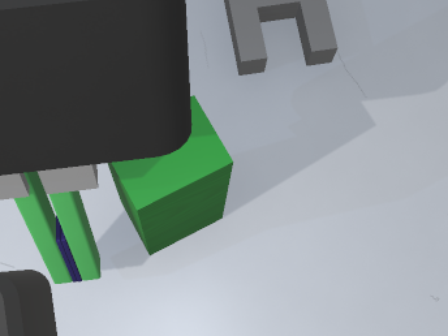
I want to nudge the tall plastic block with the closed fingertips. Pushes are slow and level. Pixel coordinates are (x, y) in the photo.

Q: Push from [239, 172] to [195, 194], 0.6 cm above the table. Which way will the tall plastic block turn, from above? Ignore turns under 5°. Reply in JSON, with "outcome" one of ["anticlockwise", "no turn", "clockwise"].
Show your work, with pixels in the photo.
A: In the photo, it goes mostly left.
The center of mass is at [169, 184]. Projected to the push's height, it's at [171, 206].
The push's line passes through the center of mass.
Pushing left, through the center of mass, slides it with almost no turn.
Answer: {"outcome": "no turn"}
